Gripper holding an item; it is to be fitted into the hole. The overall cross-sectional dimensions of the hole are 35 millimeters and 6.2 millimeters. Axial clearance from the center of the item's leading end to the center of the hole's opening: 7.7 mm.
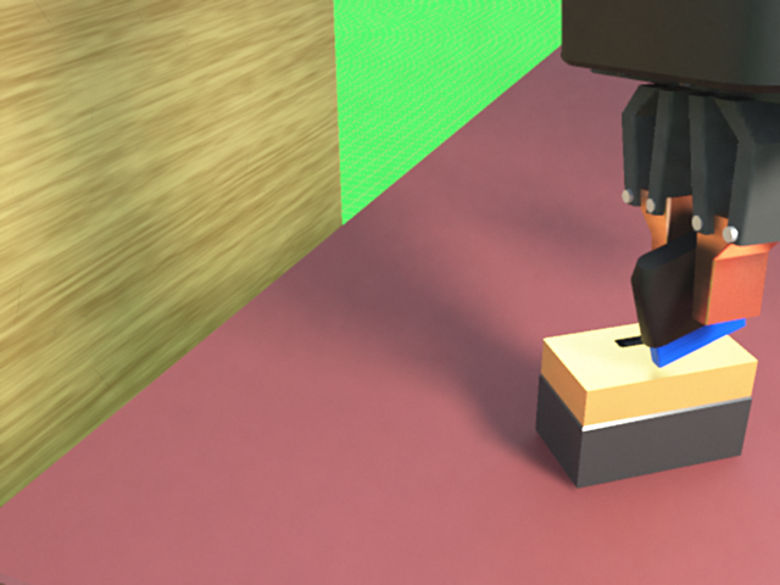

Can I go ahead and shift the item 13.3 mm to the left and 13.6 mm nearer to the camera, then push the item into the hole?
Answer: No. That move goes the wrong way. Tilt the item's top 11 degrees to the right and 17 degrees further from the camera, pivoting on its leading end. Twist it 2 degrees clockwise, as seen from its top. Move the item 13.3 mm to the left and 13.6 mm further from the camera. Then push it straight in.
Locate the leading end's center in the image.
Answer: (698, 342)
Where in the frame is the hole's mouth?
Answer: (659, 336)
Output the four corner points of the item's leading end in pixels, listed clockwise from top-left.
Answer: (650, 359), (736, 316), (747, 325), (659, 369)
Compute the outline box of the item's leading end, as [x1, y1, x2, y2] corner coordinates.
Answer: [650, 316, 747, 369]
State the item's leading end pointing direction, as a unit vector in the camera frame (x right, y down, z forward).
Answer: [0.29, 0.72, 0.63]
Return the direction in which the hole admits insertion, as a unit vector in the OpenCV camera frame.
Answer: [0.01, 0.88, 0.47]
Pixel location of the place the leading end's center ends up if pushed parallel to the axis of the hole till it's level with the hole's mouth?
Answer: (695, 361)
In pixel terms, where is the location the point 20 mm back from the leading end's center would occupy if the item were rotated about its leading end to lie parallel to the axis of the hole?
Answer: (706, 291)
